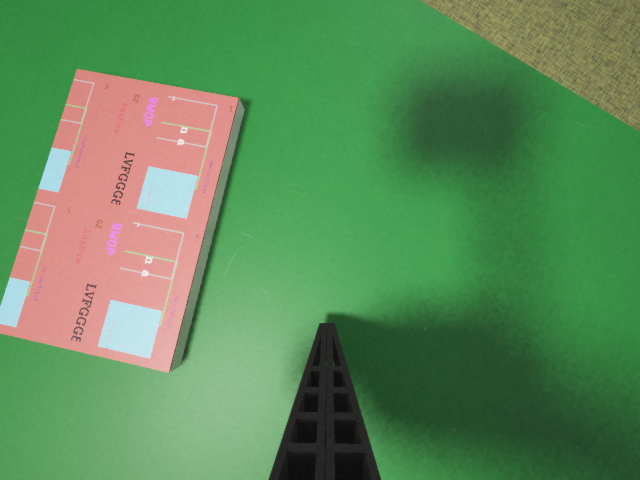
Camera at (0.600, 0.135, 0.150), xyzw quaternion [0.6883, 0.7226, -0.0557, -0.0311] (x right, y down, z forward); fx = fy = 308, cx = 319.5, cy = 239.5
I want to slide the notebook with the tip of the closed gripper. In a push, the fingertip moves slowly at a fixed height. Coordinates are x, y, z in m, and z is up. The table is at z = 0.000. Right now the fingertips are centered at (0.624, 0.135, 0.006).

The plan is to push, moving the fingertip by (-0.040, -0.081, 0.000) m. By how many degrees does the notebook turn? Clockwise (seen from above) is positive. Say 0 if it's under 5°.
0
